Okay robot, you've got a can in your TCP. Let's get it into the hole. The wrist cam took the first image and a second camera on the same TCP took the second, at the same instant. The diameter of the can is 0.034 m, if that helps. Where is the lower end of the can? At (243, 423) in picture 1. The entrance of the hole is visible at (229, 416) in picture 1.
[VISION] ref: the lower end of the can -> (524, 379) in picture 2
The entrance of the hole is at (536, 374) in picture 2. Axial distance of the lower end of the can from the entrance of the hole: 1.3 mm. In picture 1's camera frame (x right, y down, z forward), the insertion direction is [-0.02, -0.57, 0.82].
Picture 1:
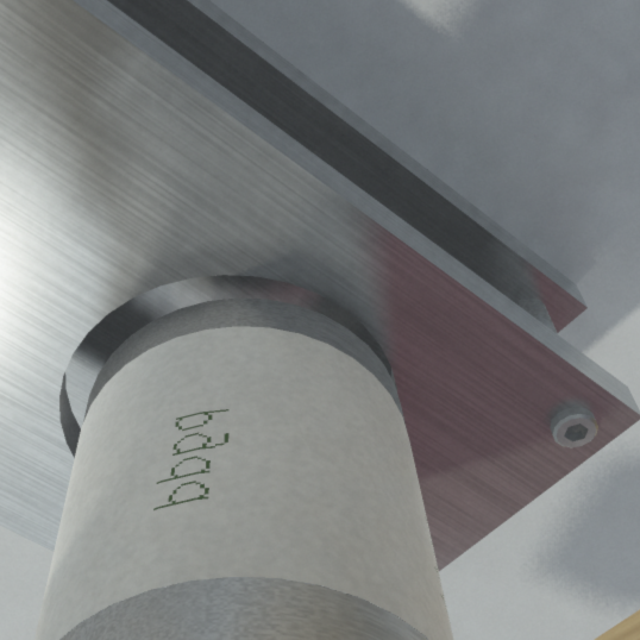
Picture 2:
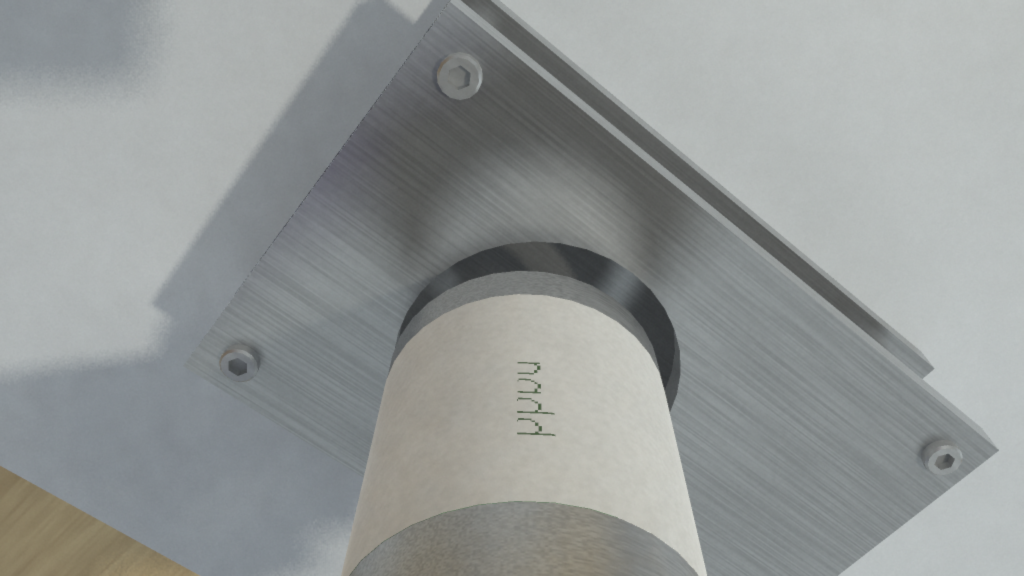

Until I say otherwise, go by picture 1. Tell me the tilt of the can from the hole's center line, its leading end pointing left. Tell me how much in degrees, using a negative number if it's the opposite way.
-1
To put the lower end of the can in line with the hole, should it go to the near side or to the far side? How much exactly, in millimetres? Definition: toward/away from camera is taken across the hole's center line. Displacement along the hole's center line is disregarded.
0.0 mm
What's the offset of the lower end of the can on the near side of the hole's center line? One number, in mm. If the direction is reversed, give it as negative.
0.0
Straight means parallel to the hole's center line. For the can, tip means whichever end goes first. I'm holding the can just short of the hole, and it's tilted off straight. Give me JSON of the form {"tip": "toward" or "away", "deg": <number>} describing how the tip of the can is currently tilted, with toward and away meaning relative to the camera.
{"tip": "away", "deg": 4}
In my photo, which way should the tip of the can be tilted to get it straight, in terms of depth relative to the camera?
Toward the camera
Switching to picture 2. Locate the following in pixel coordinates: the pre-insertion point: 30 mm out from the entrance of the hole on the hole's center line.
(535, 533)
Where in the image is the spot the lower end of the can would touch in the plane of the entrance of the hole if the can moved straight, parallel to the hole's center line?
(524, 374)
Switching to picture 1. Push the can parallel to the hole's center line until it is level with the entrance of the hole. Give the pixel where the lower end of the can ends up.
(243, 416)
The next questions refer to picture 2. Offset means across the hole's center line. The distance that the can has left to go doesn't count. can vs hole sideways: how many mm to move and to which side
1.6 mm, right
